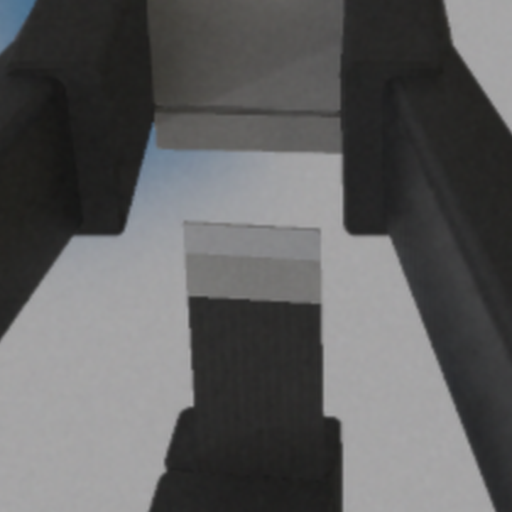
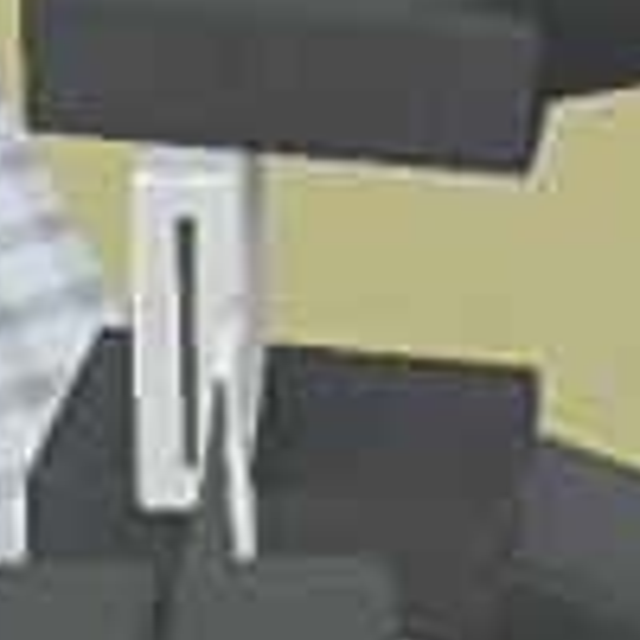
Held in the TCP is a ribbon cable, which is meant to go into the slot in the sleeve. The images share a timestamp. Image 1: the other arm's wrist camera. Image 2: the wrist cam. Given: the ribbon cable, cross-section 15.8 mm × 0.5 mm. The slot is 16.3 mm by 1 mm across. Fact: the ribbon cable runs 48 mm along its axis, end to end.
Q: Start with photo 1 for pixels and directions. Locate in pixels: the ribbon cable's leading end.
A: [251, 226]
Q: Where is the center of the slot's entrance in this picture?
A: [254, 137]
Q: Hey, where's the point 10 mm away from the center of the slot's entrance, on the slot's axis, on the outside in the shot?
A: [257, 211]
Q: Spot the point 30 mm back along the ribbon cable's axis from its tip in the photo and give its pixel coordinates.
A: [259, 433]
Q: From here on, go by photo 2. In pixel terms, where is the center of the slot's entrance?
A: [187, 349]
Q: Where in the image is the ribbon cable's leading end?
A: [242, 422]
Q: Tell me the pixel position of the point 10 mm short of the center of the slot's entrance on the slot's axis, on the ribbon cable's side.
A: [172, 430]
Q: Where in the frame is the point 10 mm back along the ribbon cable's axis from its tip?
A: [229, 511]
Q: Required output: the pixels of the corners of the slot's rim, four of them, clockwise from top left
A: [175, 219], [193, 220], [199, 473], [182, 473]
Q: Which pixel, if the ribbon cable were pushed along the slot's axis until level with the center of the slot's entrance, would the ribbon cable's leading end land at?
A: [253, 348]
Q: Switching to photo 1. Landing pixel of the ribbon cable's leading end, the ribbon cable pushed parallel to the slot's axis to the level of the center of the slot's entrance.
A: [249, 157]
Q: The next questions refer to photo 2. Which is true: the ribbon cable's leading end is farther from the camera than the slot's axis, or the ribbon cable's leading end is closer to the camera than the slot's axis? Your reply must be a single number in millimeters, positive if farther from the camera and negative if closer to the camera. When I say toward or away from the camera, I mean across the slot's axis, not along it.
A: -1
